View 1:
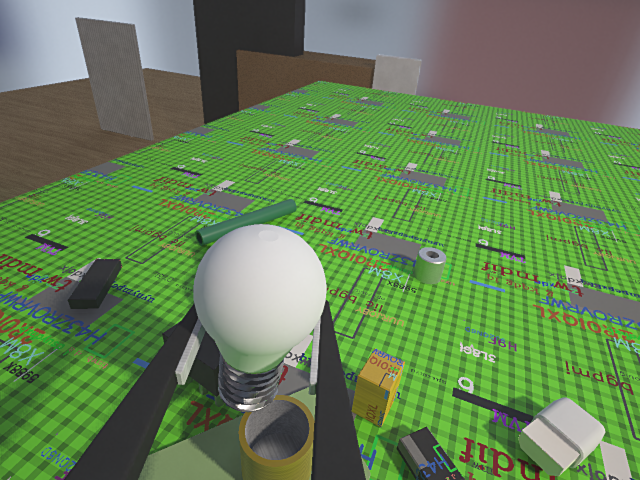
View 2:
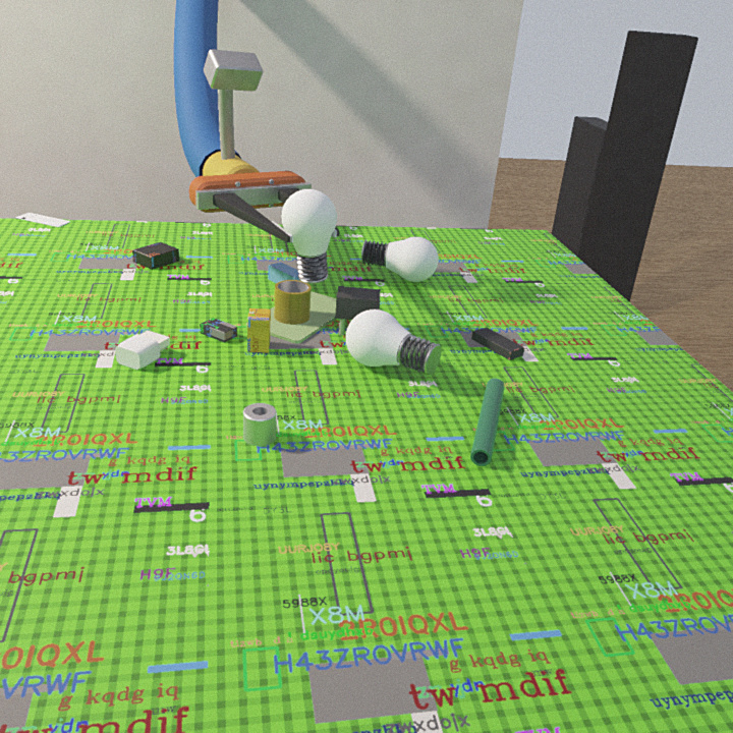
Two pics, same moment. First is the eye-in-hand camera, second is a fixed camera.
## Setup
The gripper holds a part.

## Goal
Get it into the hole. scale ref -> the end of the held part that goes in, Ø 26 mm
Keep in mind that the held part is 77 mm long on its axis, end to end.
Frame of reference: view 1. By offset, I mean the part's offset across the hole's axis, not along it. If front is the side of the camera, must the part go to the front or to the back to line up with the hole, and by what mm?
To the front, 13.2 mm.
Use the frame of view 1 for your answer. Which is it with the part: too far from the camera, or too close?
Too far from the camera, 13.2 mm.
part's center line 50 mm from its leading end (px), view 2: x=309, y=222
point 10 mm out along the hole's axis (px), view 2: x=293, y=276
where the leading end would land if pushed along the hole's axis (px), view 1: x=249, y=402
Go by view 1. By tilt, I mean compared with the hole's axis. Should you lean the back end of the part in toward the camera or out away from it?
away
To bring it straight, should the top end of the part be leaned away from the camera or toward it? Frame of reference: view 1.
Lean it 2 degrees away from the camera.
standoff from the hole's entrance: 11.0 mm
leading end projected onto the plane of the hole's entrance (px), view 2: x=312, y=289
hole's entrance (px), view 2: x=293, y=286
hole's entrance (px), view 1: x=277, y=427
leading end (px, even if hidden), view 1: x=248, y=386
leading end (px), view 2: x=313, y=277
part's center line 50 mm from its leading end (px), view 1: x=260, y=299
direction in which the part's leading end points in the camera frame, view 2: [0.02, 0.86, 0.51]
